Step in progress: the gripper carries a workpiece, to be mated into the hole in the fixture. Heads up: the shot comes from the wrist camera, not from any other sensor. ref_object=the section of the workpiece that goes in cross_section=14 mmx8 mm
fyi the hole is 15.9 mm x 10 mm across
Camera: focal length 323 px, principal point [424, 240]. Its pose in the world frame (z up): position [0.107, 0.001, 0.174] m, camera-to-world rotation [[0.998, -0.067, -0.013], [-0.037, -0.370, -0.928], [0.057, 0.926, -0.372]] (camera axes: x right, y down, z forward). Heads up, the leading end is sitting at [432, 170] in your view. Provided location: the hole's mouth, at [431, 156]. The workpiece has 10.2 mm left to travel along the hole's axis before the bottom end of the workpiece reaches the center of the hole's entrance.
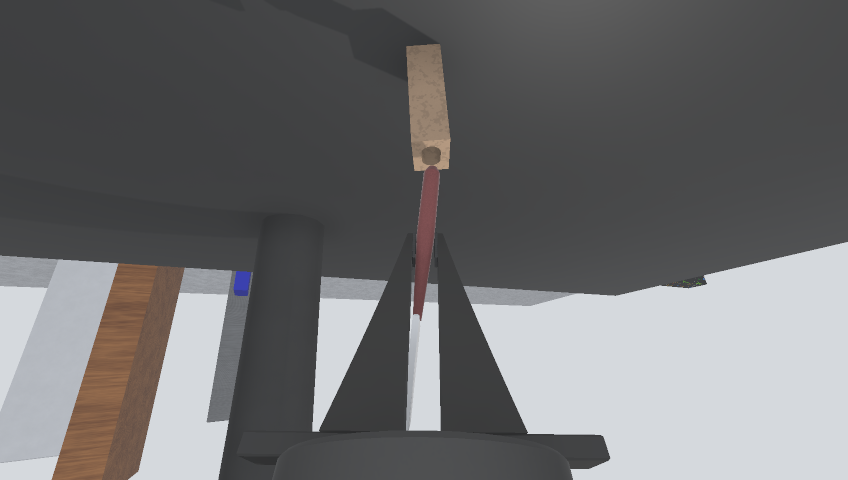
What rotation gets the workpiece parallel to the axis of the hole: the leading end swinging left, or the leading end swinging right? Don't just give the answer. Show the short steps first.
Leading end at [432, 170]
50 mm back along its center line: [422, 265]
If it were straight, that would be at [440, 265]
The difference has a component of 17.2 px left
At about 2.25 px/mm, that's 17.2 / 2.25 = 7.6 mm
Its tail end leans asin(7.6 / 50) = 9° that way, so its leading end points right
So: left
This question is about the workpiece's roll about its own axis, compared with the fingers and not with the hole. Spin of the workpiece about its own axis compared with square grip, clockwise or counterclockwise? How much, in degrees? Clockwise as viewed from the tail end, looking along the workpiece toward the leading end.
0 deg
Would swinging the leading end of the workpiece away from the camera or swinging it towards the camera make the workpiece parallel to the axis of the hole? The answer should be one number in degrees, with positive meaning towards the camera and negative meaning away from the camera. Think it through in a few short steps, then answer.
Leading end at [432, 170]
50 mm back along its center line: [422, 265]
If it were straight, that would be at [440, 265]
The difference has a component of 0.5 px towards the camera
At about 0.67 px/mm, that's 0.5 / 0.67 = 0.7 mm
Its tail end leans asin(0.7 / 50) = 1° that way, so its leading end points away from the camera
So: 1
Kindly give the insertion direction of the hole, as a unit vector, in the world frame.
[0.00, 0.00, -1.00]
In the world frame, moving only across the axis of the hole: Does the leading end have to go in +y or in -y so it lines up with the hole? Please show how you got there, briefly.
Move right ≈ -0.1 mm, along [1.00, 0.03, 0.00]
Move away from the camera ≈ 2.2 mm, along [0.03, -1.00, 0.00]
y: -0.1 × 0.03 + 2.2 × -1.0 = -2.2 mm
So: -y
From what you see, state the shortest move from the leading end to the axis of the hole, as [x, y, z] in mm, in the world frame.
[0.0, -2.2, 0.0]
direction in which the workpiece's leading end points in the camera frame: [0.10, -0.92, 0.38]
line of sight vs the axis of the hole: 54 deg
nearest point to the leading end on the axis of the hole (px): [432, 172]
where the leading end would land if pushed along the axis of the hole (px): [431, 153]
